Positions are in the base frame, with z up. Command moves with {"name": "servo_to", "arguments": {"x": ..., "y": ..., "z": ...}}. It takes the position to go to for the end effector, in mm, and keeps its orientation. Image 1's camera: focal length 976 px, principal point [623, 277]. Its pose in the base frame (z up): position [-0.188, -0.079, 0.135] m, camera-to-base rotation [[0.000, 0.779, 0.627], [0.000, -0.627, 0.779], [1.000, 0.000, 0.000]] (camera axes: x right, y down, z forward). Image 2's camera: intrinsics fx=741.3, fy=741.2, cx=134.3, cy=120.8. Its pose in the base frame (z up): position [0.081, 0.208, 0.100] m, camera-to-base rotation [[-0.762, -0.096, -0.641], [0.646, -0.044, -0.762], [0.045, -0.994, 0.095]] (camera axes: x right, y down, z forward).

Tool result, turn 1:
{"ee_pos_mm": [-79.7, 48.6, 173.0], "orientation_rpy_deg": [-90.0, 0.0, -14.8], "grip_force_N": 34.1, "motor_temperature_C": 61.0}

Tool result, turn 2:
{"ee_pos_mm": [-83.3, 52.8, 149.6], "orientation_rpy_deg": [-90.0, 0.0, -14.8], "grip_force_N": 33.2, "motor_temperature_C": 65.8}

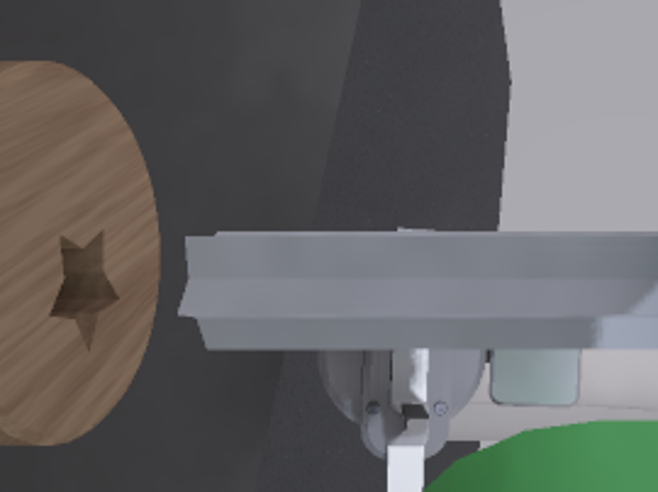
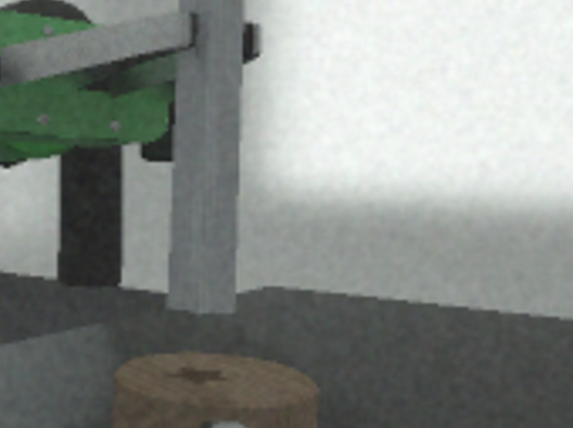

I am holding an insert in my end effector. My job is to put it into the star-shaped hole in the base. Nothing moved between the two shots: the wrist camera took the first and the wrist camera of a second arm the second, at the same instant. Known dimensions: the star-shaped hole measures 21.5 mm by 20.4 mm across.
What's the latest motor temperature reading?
65.8 C

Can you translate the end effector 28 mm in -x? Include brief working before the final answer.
Now at [-83.3, 52.8, 149.6]
Move by [-28.0, 0.0, 0.0]
x: -83.3 - 28.0 = -111.3
y: 52.8 + 0.0 = 52.8
z: 149.6 + 0.0 = 149.6
=> {"name": "servo_to", "arguments": {"x": -111.3, "y": 52.8, "z": 149.6}}

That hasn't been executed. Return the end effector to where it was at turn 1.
{"name": "servo_to", "arguments": {"x": -79.7, "y": 48.6, "z": 173.0}}
